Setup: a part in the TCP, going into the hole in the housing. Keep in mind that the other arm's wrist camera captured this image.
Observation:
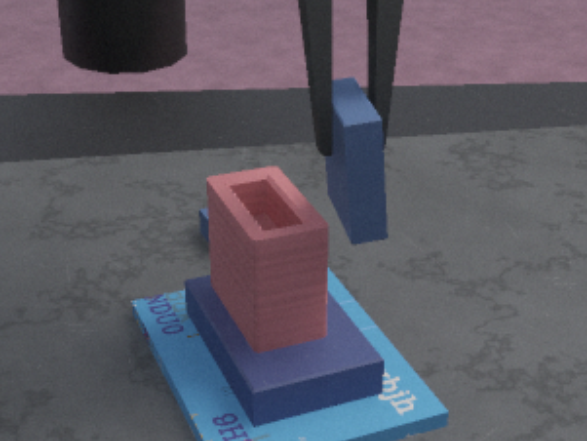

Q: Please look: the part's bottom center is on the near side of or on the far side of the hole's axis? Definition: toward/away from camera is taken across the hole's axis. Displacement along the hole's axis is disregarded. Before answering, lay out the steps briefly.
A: Bottom at (356, 217), hole at (265, 201)
Gap along the axis ≈ 1.8 mm
Pushed straight in, it lands at (356, 222)
Its miss has a component of 20.3 px to the near side
Scale that way ≈ 1.6 px/mm
Offset = 20.3 / 1.6 = 12.7 mm
Answer: near side

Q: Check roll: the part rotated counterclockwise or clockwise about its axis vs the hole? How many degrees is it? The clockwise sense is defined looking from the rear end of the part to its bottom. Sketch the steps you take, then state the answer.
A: Across its bottom, its midline runs from (341, 219) to (372, 214)
Matched to the hole, that would run from (342, 221) to (371, 212)
So it's rolled about 11° clockwise
Answer: 11° clockwise

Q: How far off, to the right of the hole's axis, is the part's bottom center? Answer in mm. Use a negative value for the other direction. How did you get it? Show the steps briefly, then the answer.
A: Bottom at (356, 217), hole at (265, 201)
Gap along the axis ≈ 1.8 mm
Pushed straight in, it lands at (356, 222)
Its miss has a component of 91.4 px right
Scale that way ≈ 3.41 px/mm
Offset = 91.4 / 3.41 = 26.8 mm
Answer: +26.8

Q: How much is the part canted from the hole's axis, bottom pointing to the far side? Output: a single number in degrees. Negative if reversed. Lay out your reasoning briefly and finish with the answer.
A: If it were straight, the part would be seen about 62° from end-on
It's seen about 60° from end-on
Its rear end leans 62 - 60 = 2° to the near side, so its bottom points to the far side
Answer: +2

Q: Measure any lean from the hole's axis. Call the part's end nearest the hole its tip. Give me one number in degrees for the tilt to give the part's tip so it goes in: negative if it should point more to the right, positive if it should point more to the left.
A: +5°

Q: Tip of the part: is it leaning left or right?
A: Right.
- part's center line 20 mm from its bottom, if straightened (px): (359, 153)
